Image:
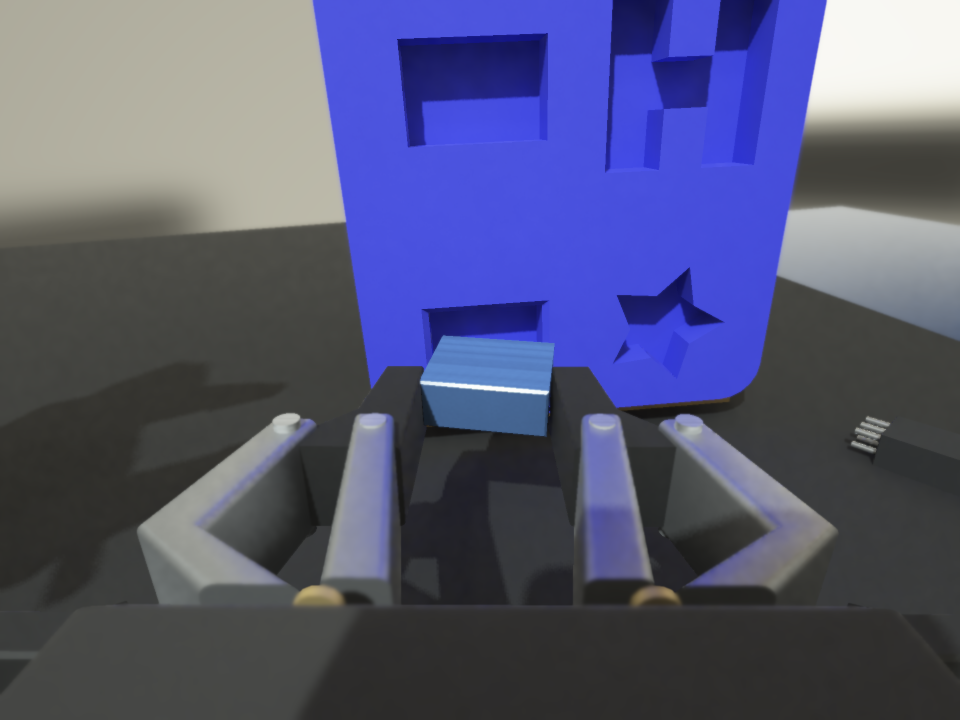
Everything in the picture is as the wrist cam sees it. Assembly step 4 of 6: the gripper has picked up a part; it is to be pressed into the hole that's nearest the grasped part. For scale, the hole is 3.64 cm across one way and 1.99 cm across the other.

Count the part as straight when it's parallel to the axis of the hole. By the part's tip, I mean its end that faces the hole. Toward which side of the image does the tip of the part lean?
Right
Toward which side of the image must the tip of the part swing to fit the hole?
Left
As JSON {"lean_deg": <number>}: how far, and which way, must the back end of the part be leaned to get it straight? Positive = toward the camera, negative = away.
{"lean_deg": 2}
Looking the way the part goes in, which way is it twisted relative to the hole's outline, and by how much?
Clockwise, 2°
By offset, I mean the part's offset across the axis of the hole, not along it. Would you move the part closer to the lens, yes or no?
No
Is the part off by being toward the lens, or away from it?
Toward the lens, 8 mm.
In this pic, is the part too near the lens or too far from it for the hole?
Too near
